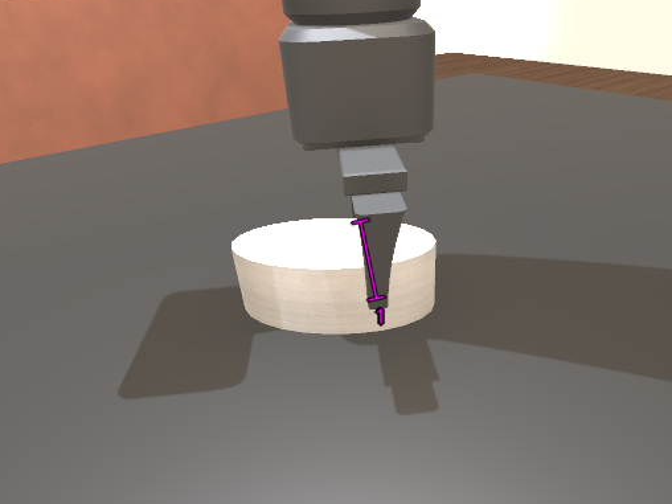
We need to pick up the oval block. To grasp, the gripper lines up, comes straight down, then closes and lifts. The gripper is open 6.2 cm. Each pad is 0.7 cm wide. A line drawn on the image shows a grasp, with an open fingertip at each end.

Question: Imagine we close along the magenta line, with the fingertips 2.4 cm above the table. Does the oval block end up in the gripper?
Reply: Yes
